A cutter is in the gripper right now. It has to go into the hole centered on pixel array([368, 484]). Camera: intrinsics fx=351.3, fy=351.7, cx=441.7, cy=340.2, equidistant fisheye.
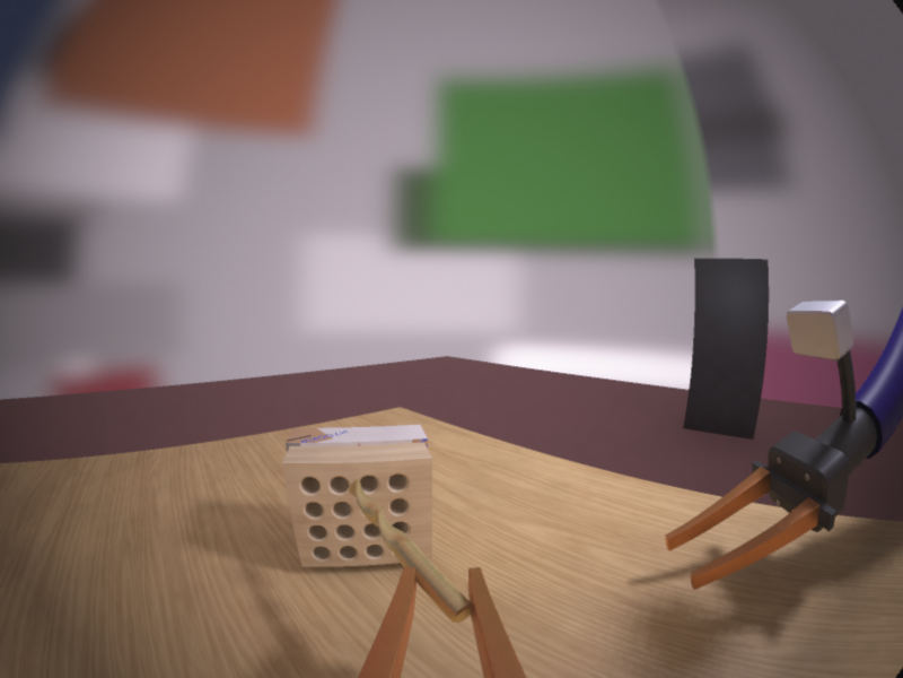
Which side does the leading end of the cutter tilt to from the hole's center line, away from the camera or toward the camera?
toward

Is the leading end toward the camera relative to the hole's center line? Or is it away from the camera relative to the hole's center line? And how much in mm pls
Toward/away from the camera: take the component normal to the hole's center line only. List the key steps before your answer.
Leading end at (354, 485), hole at (368, 484)
Gap along the axis ≈ 11.3 mm
Pushed straight in, it lands at (354, 477)
Its miss has a component of 7.8 px toward the camera
Scale that way ≈ 1.35 px/mm
Offset = 7.8 / 1.35 = 5.8 mm
Final answer: toward, 5.8 mm

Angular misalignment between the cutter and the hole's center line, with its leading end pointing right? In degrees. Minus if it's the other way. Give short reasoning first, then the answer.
Leading end at (354, 485)
50 mm back along its center line: (394, 537)
If it were straight, that would be at (356, 533)
The difference has a component of 38.4 px right
At about 2.02 px/mm, that's 38.4 / 2.02 = 19.0 mm
Its tail end leans asin(19.0 / 50) = 22° that way, so its leading end points left
Final answer: -22

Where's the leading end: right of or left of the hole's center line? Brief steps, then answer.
Leading end at (354, 485), hole at (368, 484)
Gap along the axis ≈ 11.3 mm
Pushed straight in, it lands at (354, 477)
Its miss has a component of 14.3 px left
Scale that way ≈ 1.55 px/mm
Offset = 14.3 / 1.55 = 9.2 mm
Final answer: left

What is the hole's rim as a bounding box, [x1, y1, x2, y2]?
[359, 476, 378, 492]

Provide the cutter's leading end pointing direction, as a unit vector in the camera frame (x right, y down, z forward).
[-0.58, -0.22, 0.78]

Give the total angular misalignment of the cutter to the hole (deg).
24°
